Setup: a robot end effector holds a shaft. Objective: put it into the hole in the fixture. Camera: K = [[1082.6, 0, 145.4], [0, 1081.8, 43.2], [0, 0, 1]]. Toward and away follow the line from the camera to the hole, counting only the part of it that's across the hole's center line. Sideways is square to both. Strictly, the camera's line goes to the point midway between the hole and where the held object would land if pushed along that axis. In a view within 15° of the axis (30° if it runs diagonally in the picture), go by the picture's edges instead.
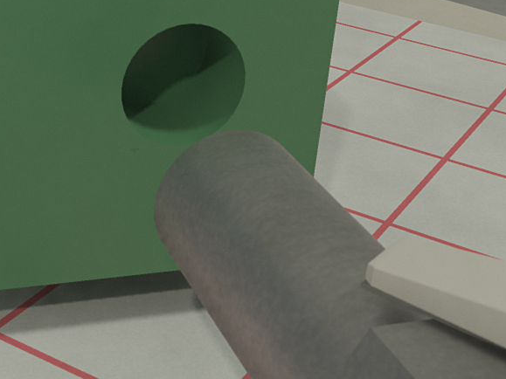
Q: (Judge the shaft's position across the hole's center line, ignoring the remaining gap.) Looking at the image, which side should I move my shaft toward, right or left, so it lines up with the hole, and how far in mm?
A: Right, 7.6 mm
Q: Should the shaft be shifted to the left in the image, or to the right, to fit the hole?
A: It should be shifted to the right.
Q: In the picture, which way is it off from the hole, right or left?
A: left
